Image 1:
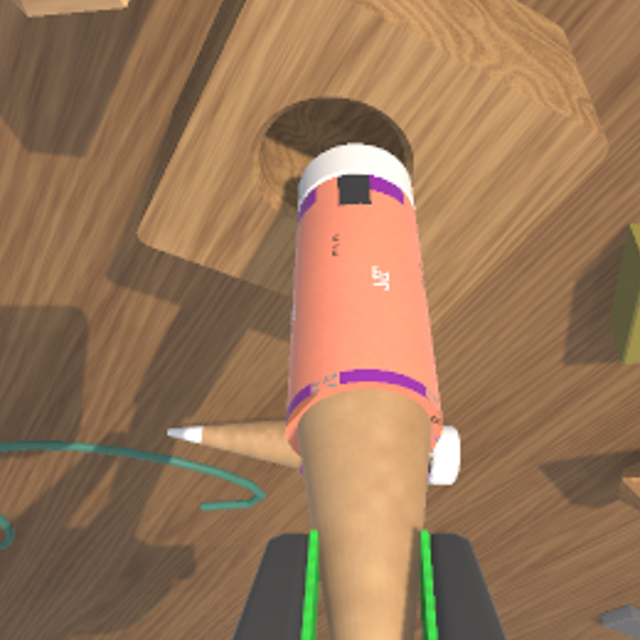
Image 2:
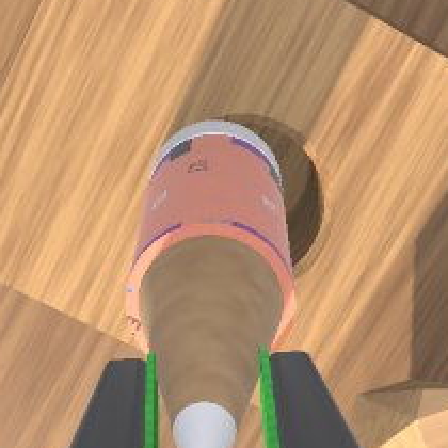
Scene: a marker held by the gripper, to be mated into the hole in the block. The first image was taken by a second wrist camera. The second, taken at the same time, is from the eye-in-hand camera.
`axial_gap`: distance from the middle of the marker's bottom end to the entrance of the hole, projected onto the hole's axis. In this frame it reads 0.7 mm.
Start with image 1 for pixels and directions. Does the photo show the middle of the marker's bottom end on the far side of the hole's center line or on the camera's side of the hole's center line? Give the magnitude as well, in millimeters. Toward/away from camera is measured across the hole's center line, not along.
Far side, 4 mm
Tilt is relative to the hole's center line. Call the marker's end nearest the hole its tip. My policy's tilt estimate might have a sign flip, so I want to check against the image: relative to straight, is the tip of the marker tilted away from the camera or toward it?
The tip is tilted away from the camera.
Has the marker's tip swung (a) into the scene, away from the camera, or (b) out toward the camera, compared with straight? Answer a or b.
a
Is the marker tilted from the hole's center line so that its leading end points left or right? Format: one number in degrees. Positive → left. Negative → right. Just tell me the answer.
+1
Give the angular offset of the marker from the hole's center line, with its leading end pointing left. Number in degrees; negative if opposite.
+1
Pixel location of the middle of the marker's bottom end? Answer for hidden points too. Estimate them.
(355, 188)
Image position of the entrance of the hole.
(331, 167)
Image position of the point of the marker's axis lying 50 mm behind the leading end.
(365, 453)
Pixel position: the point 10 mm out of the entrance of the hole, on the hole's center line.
(330, 209)
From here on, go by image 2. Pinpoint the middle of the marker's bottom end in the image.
(215, 183)
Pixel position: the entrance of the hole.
(242, 207)
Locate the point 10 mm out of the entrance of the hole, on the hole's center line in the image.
(245, 225)
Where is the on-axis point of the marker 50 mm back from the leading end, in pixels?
(209, 315)
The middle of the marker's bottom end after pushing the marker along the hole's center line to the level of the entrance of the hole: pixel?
(215, 182)
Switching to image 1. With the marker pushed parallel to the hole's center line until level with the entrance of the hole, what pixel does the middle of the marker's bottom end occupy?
(355, 185)
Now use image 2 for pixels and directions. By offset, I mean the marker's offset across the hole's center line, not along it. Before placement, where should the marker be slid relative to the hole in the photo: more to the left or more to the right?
It should be slid more to the right.
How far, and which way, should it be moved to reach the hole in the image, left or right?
4 mm right
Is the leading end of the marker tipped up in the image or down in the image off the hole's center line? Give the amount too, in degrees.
Up, 3°
